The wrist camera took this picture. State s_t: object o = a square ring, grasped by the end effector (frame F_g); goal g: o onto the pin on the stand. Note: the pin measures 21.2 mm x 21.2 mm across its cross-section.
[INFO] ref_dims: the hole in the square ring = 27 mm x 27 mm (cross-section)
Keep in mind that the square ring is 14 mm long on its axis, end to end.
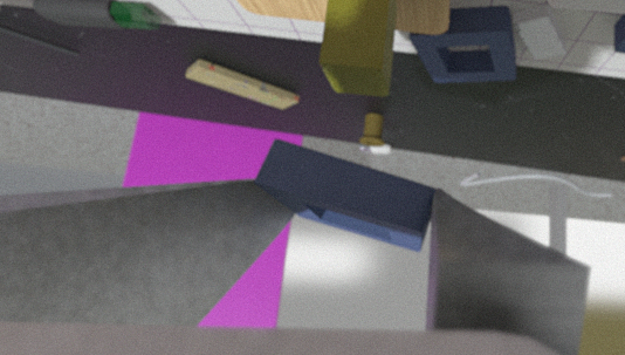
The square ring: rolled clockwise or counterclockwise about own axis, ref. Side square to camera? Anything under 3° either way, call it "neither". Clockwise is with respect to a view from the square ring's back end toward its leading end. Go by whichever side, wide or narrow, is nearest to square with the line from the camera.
counterclockwise
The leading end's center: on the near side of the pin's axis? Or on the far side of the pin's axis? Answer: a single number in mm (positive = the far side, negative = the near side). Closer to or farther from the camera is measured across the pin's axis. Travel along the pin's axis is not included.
-4
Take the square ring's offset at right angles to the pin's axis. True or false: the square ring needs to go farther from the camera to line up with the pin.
True
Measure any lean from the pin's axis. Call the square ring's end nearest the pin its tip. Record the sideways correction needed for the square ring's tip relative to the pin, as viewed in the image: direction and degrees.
Left, 14°
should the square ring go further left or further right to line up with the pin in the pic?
further left
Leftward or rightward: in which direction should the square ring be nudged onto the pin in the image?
Leftward
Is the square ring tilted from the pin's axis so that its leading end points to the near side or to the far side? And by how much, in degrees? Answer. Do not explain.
2° to the far side
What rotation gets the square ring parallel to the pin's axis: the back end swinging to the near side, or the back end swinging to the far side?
far side
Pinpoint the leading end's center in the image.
(365, 185)
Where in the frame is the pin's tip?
(356, 84)
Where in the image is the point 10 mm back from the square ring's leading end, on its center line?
(355, 212)
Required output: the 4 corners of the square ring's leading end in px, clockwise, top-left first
(272, 136), (436, 187), (430, 220), (313, 184)
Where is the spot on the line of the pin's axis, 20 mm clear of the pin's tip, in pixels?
(350, 136)
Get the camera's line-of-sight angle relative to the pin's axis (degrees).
66
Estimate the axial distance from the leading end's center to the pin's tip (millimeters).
38
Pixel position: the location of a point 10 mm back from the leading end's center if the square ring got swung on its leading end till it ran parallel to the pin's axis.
(362, 214)
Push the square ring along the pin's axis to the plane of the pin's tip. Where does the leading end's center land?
(376, 84)
